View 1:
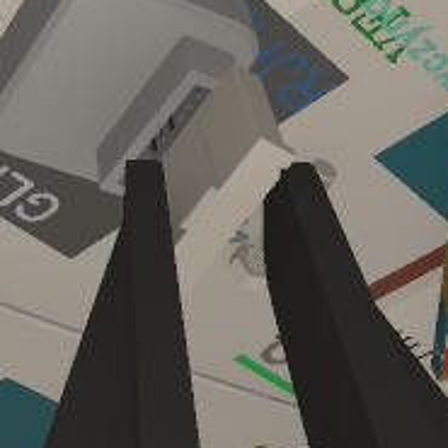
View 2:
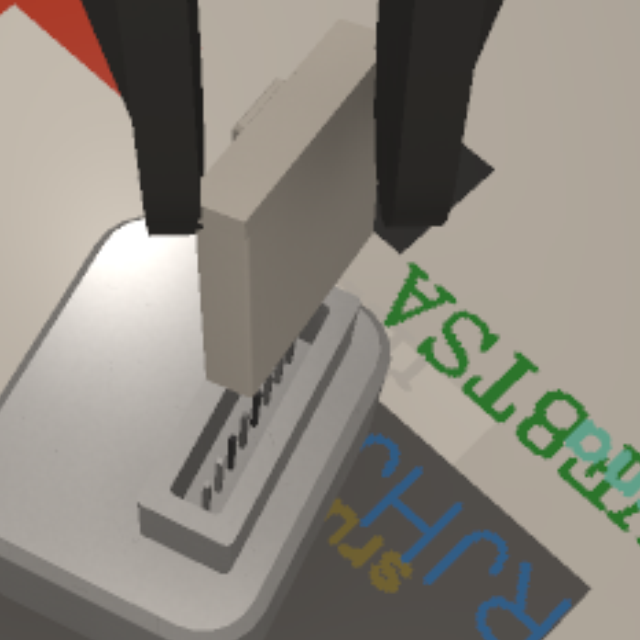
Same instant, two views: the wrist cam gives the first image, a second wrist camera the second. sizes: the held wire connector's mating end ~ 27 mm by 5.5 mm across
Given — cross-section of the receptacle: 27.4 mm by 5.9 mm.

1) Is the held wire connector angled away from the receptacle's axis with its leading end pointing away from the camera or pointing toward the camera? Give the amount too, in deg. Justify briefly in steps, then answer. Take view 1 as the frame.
Leading end at (200, 130)
20 mm back along its center line: (216, 205)
If it were straight, that would be at (222, 231)
The difference has a component of 22.0 px toward the camera
At about 4.36 px/mm, that's 22.0 / 4.36 = 5.0 mm
Its tail end leans asin(5.0 / 20) = 14° that way, so its leading end points away from the camera
So: 14° away
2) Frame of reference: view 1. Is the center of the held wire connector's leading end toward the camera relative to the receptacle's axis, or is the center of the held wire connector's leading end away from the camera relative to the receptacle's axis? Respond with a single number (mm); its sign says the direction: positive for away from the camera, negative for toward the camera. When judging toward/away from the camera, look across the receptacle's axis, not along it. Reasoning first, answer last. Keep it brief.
View 1: leading end at (200, 130), receptacle at (168, 141)
View 2: leading end at (292, 303), receptacle at (252, 397)
Let g be the gap along the axis, d the offset away from view 1's camera, and s the offset to the right in view 1
s ≈ 5.7 mm
In view 1 it looks -0.8 mm out along the axis: 0.74 g + 0.67 d - 0.02 s = -0.8
In view 2 it looks 10.0 mm out along the axis: 0.45 g - 0.84 d + 0.29 s = 10.0
Solving: g = 5.4 mm, d = -7.0 mm
So: -7.0
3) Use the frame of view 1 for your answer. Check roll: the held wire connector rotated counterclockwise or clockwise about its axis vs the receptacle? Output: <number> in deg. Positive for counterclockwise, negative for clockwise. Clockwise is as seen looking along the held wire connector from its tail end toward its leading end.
-4
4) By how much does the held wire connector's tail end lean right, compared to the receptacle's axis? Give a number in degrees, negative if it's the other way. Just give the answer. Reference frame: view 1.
-1
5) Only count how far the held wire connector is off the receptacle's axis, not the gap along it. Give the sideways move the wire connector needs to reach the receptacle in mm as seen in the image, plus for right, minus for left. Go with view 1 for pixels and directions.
-5.7 mm
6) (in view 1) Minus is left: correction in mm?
-5.7 mm
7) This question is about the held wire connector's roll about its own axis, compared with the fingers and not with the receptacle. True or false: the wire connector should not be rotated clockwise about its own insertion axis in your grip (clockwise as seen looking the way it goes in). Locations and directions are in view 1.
True
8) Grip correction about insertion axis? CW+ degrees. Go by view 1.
-31°
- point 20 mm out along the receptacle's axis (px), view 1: (185, 236)
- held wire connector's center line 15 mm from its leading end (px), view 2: (294, 188)
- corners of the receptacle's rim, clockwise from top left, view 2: (283, 285), (332, 307), (219, 516), (167, 492)
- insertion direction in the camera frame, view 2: [-0.03, 0.34, 0.94]
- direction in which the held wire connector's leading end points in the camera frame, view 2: [0.04, 0.56, 0.83]
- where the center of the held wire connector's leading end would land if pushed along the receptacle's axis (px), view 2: (288, 329)
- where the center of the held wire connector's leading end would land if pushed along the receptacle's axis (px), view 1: (195, 107)
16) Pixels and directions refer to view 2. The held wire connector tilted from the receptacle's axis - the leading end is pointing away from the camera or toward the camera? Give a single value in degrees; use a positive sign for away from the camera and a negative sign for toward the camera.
-14
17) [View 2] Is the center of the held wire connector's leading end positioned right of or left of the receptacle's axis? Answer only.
right
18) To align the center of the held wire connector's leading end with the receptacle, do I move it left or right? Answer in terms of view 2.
left
